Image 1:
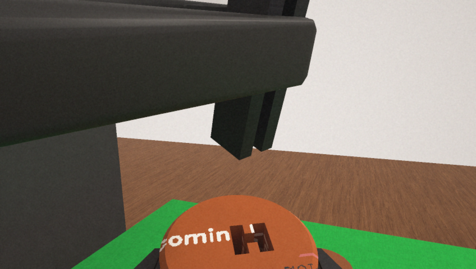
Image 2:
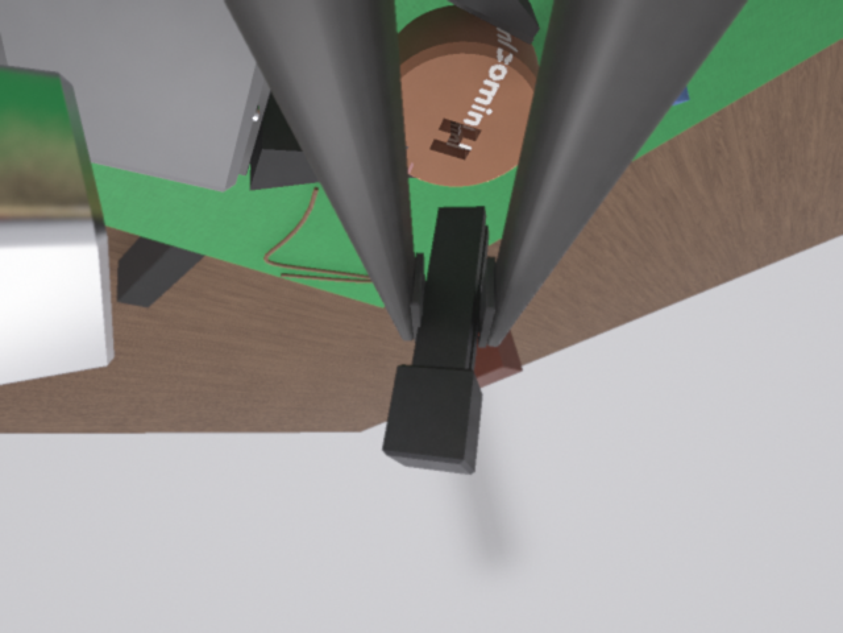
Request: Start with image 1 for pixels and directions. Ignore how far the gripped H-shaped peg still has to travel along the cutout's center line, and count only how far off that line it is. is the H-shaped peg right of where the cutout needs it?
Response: no
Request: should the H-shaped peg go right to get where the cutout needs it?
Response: yes
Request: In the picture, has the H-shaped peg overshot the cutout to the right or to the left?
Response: It has overshot to the left.
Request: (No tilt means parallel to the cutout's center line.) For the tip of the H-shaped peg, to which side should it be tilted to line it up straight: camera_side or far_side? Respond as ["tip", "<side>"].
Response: ["tip", "camera_side"]
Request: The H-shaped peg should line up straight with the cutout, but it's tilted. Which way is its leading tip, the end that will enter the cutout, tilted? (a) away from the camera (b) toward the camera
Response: a
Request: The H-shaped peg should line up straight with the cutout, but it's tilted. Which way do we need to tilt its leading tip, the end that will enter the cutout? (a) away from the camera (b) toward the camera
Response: b
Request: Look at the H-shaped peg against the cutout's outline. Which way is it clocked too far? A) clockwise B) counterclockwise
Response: B
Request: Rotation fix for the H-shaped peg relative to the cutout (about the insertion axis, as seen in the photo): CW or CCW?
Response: CW
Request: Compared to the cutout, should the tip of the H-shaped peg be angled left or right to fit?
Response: Right.
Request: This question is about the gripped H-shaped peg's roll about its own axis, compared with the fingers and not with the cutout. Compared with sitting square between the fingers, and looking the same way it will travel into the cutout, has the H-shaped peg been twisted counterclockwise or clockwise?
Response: counterclockwise
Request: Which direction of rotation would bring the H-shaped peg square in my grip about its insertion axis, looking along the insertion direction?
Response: Clockwise
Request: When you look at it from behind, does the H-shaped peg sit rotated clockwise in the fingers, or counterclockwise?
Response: counterclockwise
